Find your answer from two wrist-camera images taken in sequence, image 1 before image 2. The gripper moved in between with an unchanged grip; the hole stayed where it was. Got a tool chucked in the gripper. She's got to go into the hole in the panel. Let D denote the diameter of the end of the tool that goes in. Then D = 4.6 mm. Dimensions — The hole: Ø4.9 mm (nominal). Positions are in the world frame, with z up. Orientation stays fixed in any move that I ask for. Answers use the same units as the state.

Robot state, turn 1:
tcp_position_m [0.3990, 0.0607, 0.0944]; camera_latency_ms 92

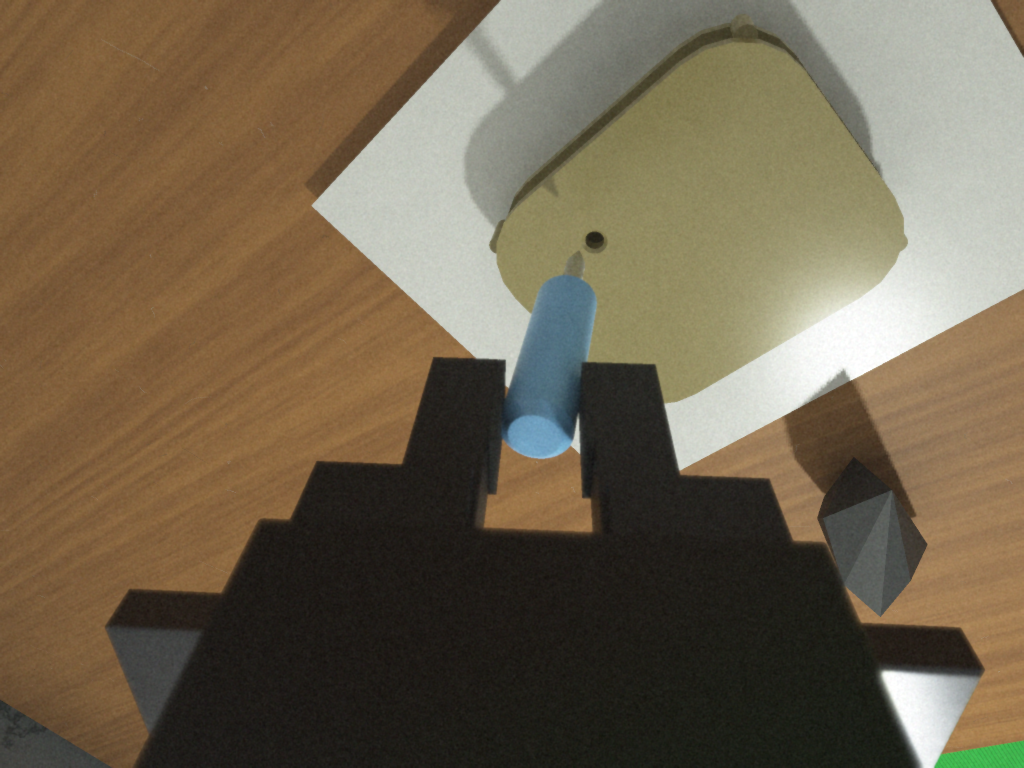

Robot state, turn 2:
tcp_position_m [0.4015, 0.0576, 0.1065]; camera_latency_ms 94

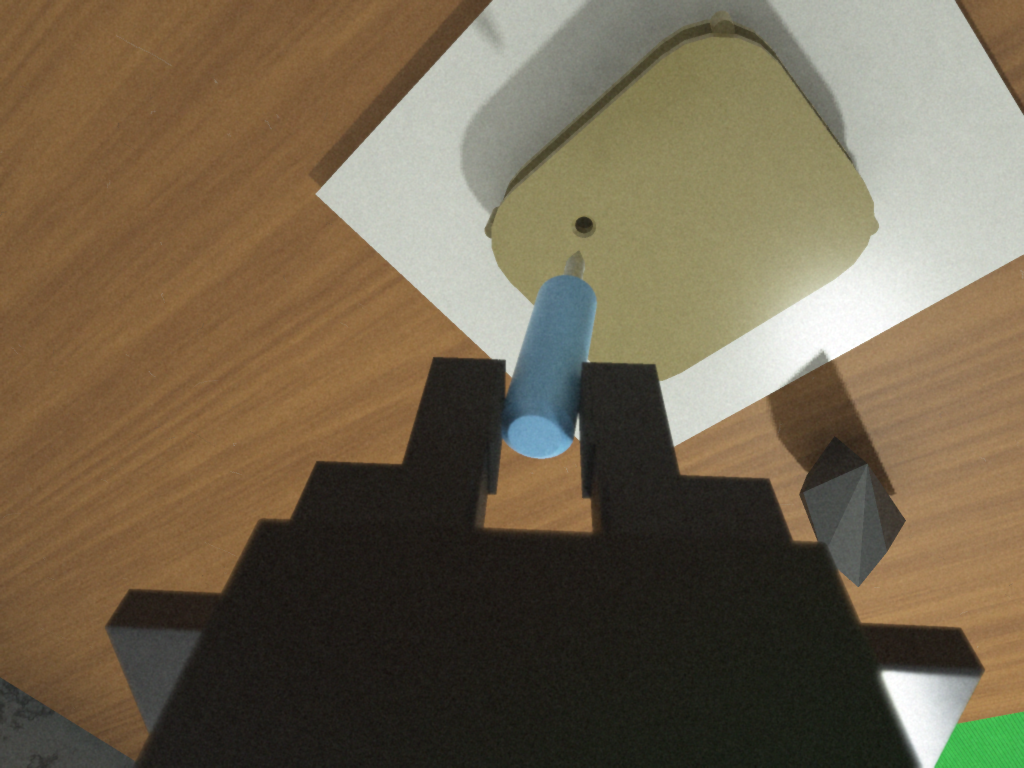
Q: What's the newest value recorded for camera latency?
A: 94 ms
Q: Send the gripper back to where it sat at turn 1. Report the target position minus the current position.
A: [-0.0025, 0.0031, -0.0121]
